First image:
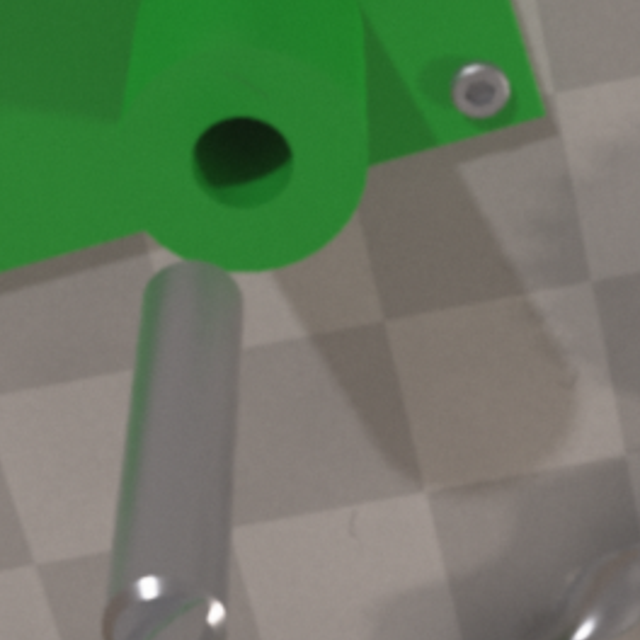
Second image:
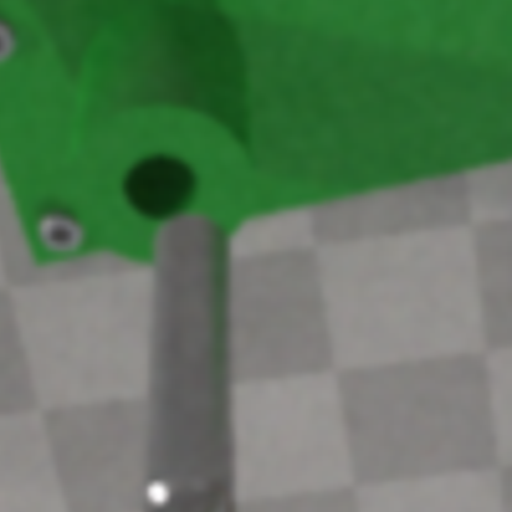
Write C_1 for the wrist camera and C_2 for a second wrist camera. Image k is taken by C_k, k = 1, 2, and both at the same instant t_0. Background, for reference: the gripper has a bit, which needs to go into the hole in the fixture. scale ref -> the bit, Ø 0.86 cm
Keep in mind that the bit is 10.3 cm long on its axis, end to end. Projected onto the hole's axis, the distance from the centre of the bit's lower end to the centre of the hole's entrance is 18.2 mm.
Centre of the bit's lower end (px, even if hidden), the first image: [193, 300]
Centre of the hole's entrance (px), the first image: [242, 162]
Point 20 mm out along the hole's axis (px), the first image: [235, 270]
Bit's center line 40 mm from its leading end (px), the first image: [168, 581]
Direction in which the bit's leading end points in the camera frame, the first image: [0.00, -0.47, 0.88]
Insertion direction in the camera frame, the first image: [0.00, -0.47, 0.88]
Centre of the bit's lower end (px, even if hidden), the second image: [191, 243]
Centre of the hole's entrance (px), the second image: [160, 187]
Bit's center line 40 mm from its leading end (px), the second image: [189, 474]
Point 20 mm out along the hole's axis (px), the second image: [157, 279]
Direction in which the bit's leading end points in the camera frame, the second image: [0.00, -0.50, 0.87]
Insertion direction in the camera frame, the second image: [0.00, -0.50, 0.87]
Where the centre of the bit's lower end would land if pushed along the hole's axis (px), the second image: [192, 161]
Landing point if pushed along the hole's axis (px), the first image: [202, 201]
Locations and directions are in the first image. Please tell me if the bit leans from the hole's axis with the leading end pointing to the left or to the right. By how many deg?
0 deg
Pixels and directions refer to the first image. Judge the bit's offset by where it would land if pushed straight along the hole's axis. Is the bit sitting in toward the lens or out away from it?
out
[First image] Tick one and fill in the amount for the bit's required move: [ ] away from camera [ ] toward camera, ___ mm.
Toward camera, 4.2 mm
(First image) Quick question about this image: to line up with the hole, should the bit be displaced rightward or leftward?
It should be displaced rightward.
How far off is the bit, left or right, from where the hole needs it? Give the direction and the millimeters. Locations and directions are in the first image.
3.3 mm left
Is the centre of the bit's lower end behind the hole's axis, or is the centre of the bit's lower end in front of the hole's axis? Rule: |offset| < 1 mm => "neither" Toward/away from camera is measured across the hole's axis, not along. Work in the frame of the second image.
In front
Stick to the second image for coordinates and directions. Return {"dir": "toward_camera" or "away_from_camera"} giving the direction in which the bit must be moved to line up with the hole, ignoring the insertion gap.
{"dir": "away_from_camera"}
